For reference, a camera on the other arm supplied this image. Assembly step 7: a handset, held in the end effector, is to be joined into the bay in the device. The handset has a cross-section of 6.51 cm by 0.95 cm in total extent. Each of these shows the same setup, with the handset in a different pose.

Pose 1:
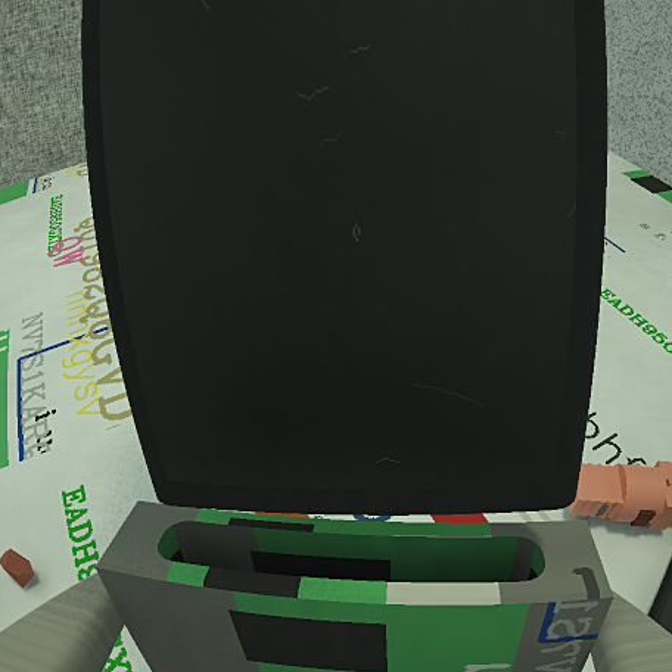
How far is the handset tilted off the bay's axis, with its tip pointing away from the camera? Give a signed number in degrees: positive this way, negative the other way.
-3
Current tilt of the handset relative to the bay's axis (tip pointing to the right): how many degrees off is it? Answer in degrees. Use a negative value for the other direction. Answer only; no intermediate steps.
2
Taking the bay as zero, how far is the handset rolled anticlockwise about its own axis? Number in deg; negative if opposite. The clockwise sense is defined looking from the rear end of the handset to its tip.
0
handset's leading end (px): (357, 496)

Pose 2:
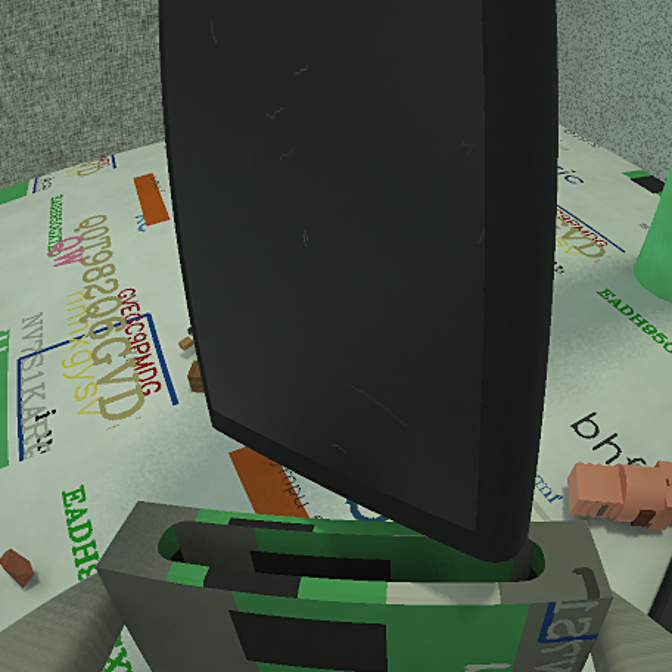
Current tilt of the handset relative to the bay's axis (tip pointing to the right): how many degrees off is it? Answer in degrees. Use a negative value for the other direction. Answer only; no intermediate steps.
2
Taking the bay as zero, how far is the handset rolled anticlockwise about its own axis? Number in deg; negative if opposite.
-34
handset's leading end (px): (339, 472)

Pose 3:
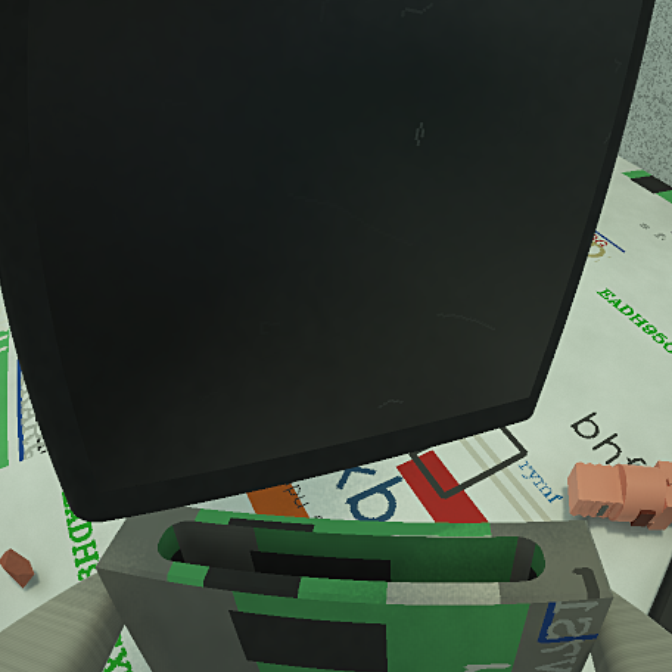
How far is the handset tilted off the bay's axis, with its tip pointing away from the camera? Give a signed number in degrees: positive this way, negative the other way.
10
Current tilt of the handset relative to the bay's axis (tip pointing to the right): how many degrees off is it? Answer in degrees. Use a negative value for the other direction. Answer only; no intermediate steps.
-7
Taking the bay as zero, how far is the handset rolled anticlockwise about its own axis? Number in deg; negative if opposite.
31
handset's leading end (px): (327, 446)

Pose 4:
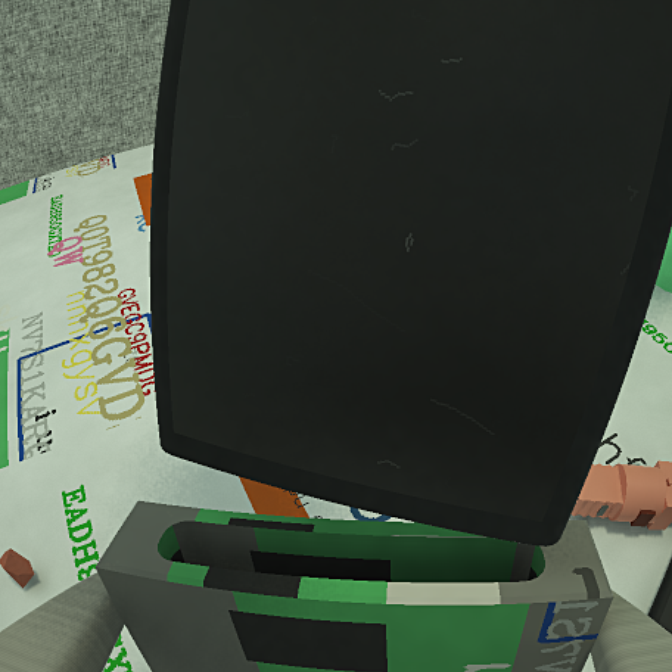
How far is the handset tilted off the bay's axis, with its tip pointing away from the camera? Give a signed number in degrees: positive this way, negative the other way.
2
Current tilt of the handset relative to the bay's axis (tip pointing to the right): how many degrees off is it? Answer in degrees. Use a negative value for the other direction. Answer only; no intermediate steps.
-8
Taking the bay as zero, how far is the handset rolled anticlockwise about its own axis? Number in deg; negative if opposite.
-8
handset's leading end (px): (352, 487)

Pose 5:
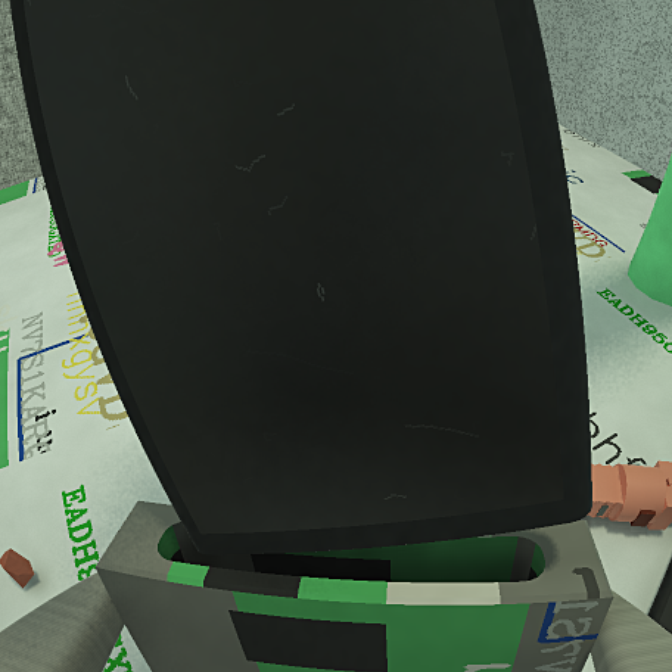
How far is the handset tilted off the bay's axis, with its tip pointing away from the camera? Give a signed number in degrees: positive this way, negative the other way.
-2
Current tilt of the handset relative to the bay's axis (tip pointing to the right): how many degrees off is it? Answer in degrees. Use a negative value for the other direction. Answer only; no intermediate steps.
12
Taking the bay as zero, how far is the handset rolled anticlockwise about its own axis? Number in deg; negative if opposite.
-3
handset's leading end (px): (378, 527)

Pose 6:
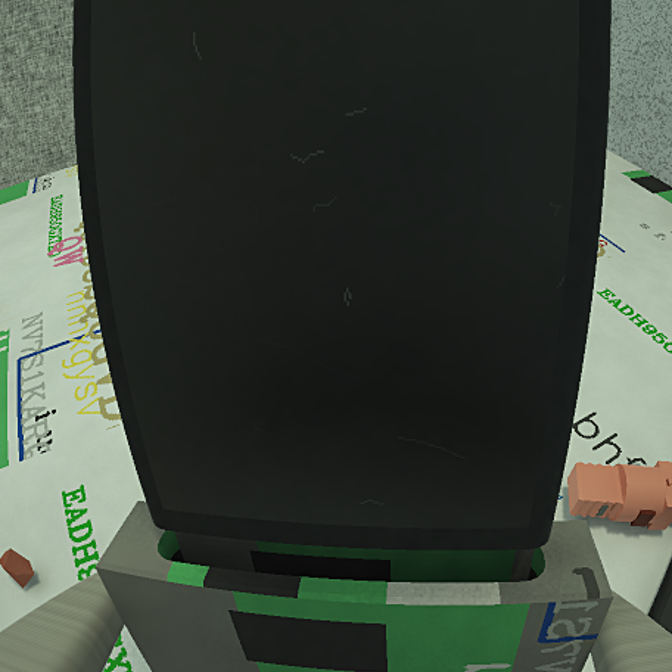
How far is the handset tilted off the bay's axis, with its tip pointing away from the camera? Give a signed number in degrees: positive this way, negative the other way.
0
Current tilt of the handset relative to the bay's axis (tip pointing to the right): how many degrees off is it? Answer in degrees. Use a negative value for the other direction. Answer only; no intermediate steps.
0
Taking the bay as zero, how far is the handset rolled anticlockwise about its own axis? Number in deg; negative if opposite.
0
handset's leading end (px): (342, 527)
